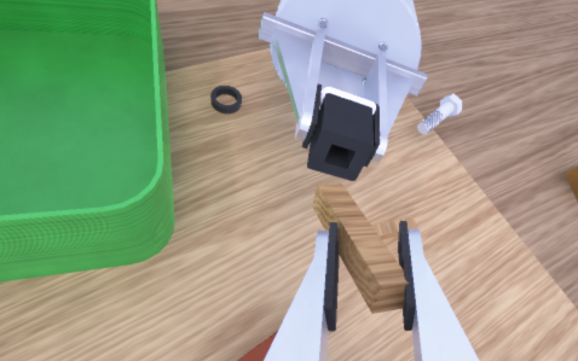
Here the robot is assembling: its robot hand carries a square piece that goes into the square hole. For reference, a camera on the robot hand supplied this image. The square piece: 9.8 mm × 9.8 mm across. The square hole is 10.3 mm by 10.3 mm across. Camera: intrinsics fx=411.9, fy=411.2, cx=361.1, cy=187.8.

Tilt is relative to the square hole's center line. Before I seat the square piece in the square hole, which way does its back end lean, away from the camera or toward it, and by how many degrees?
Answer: Toward the camera, by 12 degrees.

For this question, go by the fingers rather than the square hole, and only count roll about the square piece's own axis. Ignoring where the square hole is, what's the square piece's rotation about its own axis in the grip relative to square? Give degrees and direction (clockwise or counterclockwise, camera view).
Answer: 17° clockwise

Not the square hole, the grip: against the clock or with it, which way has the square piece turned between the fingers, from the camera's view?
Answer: with

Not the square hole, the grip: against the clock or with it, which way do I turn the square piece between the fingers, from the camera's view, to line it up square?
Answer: against

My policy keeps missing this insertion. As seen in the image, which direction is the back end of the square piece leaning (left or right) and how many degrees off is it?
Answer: Right, 23 degrees

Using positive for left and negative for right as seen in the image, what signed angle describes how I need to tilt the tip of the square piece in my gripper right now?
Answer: -23°

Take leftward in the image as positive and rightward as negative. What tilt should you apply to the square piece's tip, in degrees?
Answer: -23°

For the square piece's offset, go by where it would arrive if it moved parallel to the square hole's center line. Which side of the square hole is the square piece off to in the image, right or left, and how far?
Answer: Left, 3.8 mm

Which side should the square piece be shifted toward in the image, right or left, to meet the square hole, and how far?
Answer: Right, 3.8 mm
